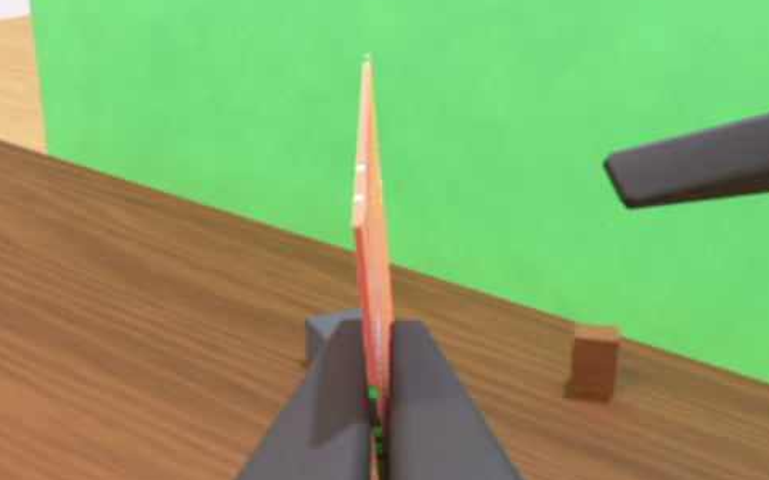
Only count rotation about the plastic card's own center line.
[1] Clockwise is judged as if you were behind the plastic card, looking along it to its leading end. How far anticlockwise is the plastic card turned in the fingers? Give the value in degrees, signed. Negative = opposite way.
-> 5
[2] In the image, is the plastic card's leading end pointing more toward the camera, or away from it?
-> Away
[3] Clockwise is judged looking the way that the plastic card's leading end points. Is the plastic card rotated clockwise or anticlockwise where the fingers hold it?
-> Anticlockwise
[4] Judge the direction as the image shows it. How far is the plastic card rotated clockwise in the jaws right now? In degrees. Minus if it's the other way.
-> -5
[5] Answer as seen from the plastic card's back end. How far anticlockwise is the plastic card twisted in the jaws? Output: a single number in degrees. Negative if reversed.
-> 5
